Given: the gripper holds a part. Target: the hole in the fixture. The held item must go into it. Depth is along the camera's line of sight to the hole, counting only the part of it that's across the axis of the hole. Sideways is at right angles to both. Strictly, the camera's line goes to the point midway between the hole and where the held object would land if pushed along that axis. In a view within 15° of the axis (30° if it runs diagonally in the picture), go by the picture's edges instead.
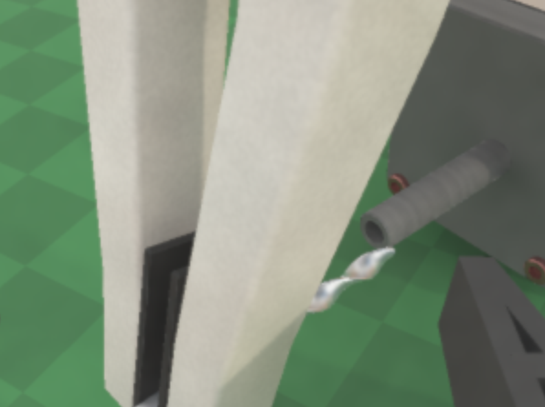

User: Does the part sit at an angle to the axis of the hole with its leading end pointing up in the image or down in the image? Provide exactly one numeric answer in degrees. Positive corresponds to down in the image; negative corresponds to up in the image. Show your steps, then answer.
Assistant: Leading end at [387, 252]
20 mm back along its center line: [312, 304]
If it were straight, that would be at [310, 303]
The difference has a component of 2.0 px down in the image
At about 5.58 px/mm, that's 2.0 / 5.58 = 0.4 mm
Its back end leans asin(0.4 / 20) = 1° that way, so its leading end points up in the image
Answer: -1
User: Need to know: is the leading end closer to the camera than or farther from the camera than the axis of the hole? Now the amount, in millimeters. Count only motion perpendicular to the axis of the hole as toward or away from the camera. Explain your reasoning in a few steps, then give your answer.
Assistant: Leading end at [387, 252], hole at [374, 232]
Gap along the axis ≈ 3.2 mm
Pushed straight in, it lands at [399, 245]
Its miss has a component of 14.0 px closer to the camera
Scale that way ≈ 2.93 px/mm
Offset = 14.0 / 2.93 = 4.8 mm
Answer: Closer, 4.8 mm
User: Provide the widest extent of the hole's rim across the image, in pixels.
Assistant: 26 px
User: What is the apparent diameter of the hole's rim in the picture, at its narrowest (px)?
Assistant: 15 px
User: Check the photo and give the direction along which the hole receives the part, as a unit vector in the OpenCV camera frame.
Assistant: [0.79, -0.44, 0.42]
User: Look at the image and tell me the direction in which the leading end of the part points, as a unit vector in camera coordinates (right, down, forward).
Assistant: [0.78, -0.45, 0.44]
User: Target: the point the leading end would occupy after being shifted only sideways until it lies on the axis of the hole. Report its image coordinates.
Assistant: [362, 239]
